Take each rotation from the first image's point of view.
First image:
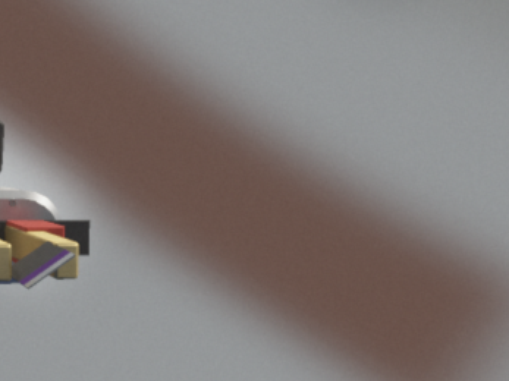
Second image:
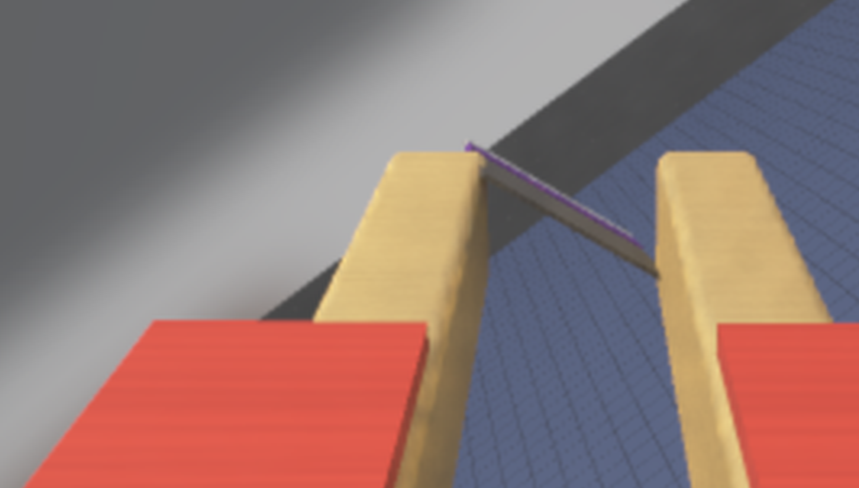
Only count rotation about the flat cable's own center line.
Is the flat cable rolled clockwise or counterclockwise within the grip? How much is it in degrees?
31 deg counterclockwise
